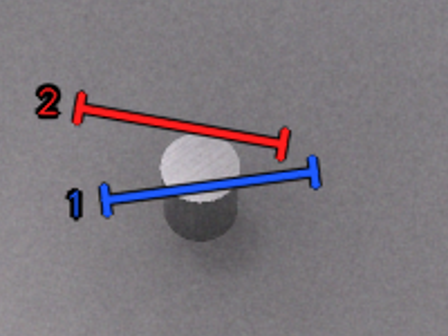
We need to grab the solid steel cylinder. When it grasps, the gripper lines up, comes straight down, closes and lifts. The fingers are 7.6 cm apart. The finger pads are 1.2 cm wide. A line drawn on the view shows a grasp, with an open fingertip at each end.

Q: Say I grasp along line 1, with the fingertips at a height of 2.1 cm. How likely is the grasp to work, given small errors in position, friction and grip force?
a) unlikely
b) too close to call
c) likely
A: c
